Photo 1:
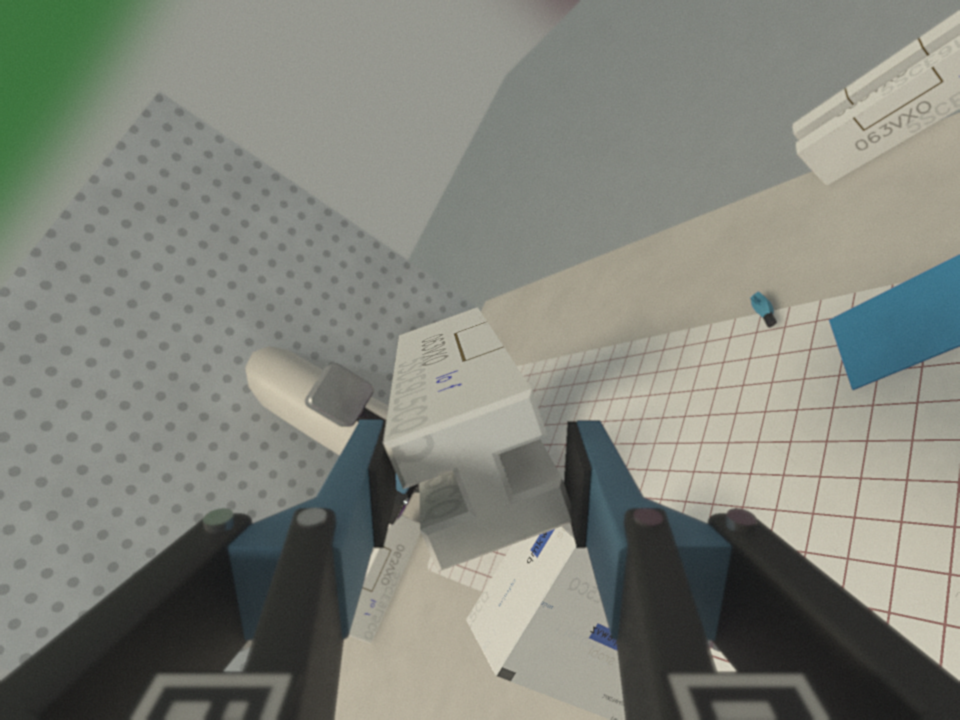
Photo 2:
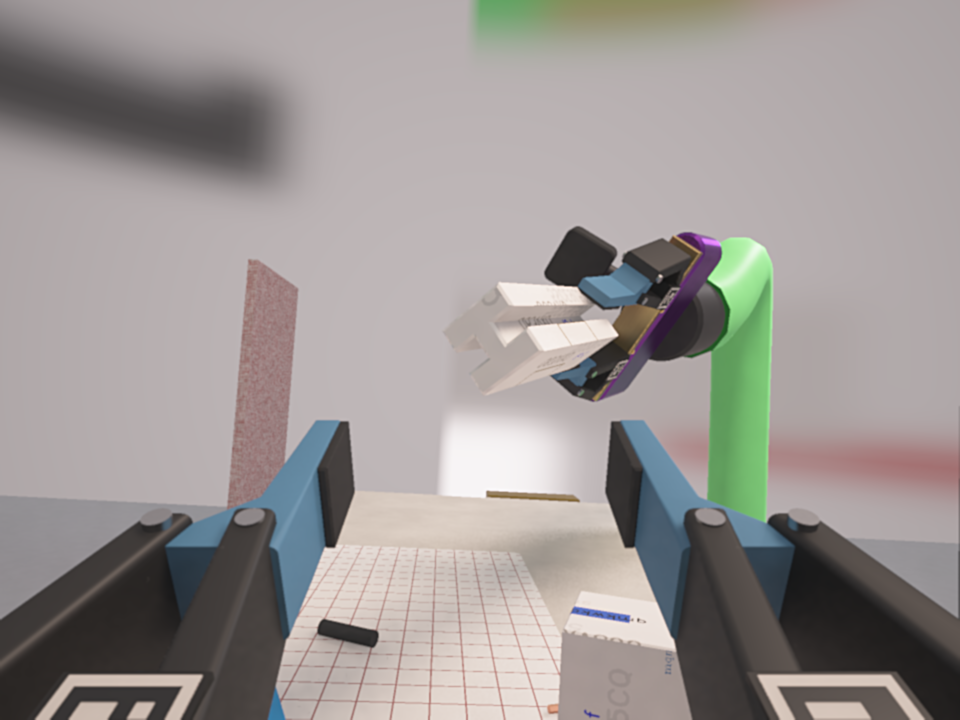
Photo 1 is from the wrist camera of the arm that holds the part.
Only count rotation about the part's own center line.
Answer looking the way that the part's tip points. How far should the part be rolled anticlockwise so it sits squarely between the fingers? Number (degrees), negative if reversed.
-19
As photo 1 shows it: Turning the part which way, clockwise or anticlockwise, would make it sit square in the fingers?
Clockwise
